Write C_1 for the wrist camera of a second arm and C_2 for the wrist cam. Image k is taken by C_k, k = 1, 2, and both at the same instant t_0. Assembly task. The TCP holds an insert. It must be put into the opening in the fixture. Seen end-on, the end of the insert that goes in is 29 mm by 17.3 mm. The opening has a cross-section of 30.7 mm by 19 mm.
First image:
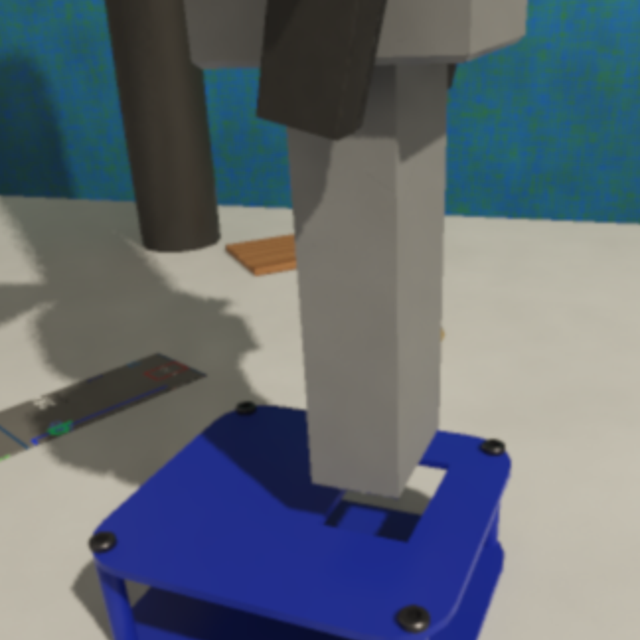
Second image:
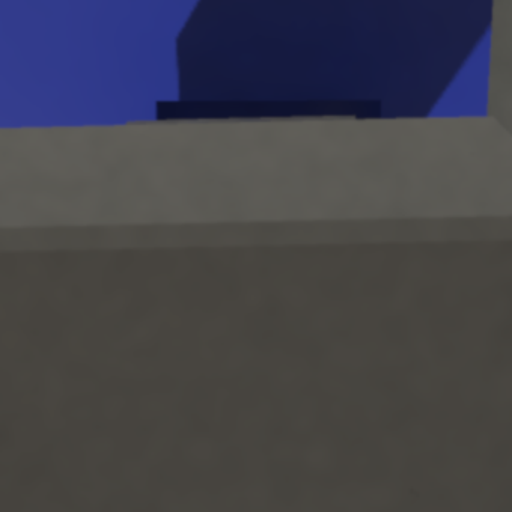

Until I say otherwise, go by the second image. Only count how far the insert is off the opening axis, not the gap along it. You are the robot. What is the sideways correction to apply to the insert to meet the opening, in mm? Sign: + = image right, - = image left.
+3.3 mm
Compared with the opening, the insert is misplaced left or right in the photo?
Left
